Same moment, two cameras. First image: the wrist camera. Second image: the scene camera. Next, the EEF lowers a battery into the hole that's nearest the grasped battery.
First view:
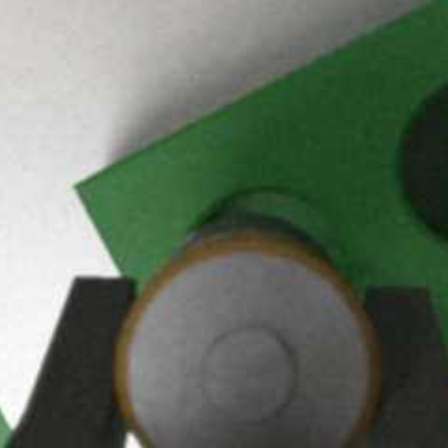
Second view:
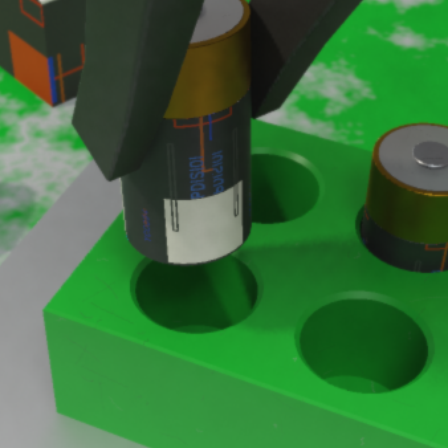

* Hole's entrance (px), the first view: x=267, y=278
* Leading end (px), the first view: x=250, y=304
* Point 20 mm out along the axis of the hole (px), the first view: x=267, y=298
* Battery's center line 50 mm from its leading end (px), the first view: x=248, y=356
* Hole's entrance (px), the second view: x=196, y=284
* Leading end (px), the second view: x=188, y=225
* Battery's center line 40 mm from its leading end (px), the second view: x=181, y=92
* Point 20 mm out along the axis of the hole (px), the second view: x=197, y=230
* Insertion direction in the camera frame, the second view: [-0.02, 0.71, 0.71]
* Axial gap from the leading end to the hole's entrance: 2.37 cm
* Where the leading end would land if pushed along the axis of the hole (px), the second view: x=188, y=290
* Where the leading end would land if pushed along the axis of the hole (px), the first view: x=251, y=280

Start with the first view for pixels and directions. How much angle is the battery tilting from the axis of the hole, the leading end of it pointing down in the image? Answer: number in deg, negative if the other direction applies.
4

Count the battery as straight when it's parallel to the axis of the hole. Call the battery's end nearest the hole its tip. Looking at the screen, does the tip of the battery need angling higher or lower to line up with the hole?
Higher

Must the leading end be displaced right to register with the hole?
Yes

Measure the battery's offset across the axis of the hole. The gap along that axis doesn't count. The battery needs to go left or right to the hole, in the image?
Right

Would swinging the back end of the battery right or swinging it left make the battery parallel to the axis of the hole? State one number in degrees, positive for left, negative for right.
0
